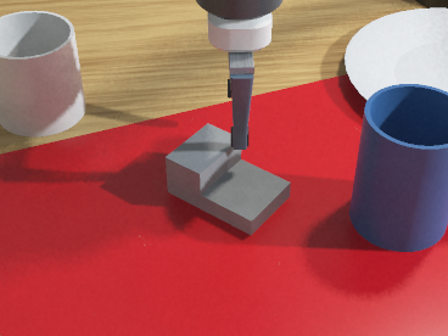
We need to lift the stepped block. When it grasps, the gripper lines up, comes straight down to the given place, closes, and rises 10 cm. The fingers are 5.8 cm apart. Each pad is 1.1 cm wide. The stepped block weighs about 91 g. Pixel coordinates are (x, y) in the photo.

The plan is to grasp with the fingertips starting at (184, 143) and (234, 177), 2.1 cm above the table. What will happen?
It's held firmly, and lifts cleanly.
